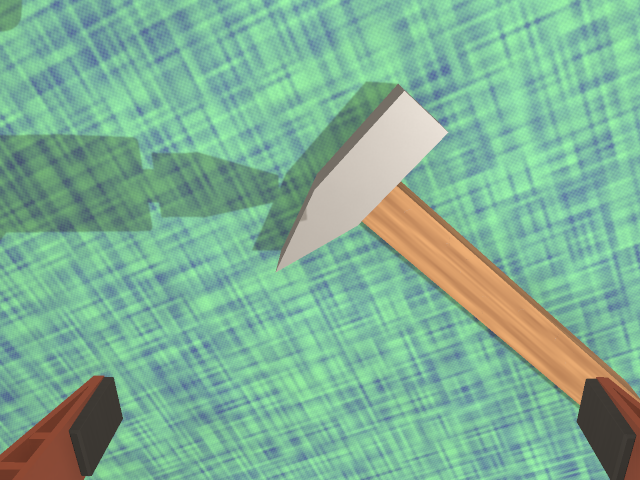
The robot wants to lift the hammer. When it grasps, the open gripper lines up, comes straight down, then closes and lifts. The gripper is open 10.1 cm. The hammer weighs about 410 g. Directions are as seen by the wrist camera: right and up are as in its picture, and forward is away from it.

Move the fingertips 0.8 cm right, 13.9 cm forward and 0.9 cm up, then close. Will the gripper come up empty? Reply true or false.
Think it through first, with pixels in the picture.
Open fingertips: (244, 293) and (451, 292)
Their height above the table: 1.4 cm
Way in: a finger hits the hammer at (453, 298).
Answer: true

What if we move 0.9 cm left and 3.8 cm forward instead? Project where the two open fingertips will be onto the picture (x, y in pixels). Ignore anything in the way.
(137, 358) and (482, 359)

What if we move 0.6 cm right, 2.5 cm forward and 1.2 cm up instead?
(176, 323) and (552, 322)
